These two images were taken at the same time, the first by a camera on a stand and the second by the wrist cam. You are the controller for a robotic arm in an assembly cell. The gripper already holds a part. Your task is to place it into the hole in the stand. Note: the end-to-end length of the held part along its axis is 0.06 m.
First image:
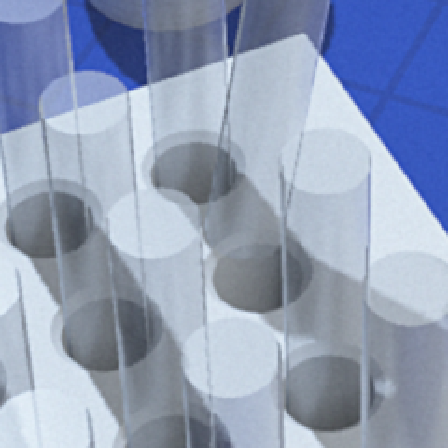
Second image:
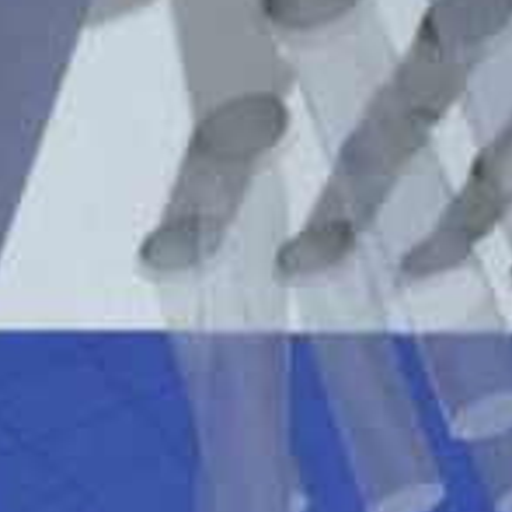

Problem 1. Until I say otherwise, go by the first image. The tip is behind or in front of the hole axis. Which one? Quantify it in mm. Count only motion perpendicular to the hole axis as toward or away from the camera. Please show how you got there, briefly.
The first image: tip at (243, 238), hole at (257, 271)
The second image: tip at (243, 177), hole at (245, 137)
Let g be the gap along the axis, d the offset away from the first image's camera, and s the offset to the right in the first image
s ≈ -1.4 mm
In the first image it looks 3.5 mm out along the axis: 0.66 g + 0.75 d = 3.5
In the second image it looks -1.5 mm across the axis (right is positive): -0.86 d - 0.51 s = -1.5
Solving: g = 2.4 mm, d = 2.6 mm
Final answer: Behind, 2.6 mm
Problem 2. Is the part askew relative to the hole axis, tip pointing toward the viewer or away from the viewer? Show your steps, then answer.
Tip at (243, 238)
20 mm back along its center line: (271, 81)
If it were straight, that would be at (237, 105)
The difference has a component of 27.4 px away from the viewer
At about 6.79 px/mm, that's 27.4 / 6.79 = 4.0 mm
Its back end leans asin(4.0 / 20) = 12° that way, so its tip points toward the viewer
Final answer: Toward
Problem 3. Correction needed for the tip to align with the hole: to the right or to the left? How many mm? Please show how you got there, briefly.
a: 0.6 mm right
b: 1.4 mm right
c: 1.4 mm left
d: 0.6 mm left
Tip at (243, 238), hole at (257, 271)
Gap along the axis ≈ 2.4 mm
Pushed straight in, it lands at (243, 254)
Its miss has a component of 12.9 px to the left
Scale that way ≈ 9.28 px/mm
Offset = 12.9 / 9.28 = 1.4 mm
Final answer: b
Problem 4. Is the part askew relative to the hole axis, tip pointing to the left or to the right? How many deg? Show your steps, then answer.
Tip at (243, 238)
20 mm back along its center line: (271, 81)
If it were straight, that would be at (237, 105)
The difference has a component of 35.5 px to the right
At about 9.71 px/mm, that's 35.5 / 9.71 = 3.7 mm
Its back end leans asin(3.7 / 20) = 11° that way, so its tip points to the left
Final answer: Left, 11 degrees
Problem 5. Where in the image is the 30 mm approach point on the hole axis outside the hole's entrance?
(249, 68)
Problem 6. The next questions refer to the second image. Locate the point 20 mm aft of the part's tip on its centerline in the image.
(243, 351)
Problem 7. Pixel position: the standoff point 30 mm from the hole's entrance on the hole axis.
(333, 393)
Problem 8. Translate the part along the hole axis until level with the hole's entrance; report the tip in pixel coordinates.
(237, 158)
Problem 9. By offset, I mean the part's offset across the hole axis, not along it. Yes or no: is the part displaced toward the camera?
No
